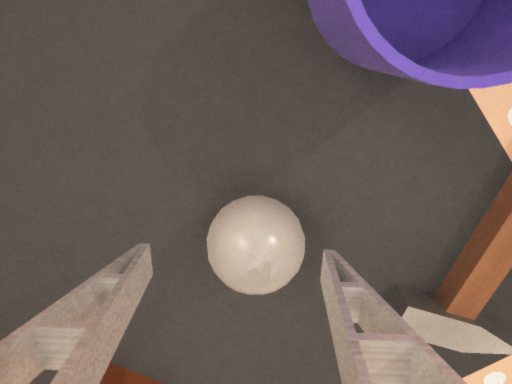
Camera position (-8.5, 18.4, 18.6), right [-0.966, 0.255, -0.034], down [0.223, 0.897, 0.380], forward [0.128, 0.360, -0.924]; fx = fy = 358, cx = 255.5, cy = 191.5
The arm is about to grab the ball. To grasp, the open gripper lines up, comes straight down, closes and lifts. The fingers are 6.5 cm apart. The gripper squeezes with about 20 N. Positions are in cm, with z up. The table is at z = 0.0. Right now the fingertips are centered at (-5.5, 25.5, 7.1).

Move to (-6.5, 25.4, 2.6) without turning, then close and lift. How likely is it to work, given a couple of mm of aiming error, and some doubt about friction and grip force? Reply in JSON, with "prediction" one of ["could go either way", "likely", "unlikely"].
{"prediction": "unlikely"}

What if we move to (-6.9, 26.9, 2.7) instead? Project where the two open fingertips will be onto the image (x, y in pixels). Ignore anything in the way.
(214, 227) and (343, 231)

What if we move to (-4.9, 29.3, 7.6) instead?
(168, 343) and (328, 350)

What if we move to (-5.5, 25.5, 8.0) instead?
(143, 272) and (325, 279)

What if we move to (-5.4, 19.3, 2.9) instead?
(128, 85) and (280, 88)
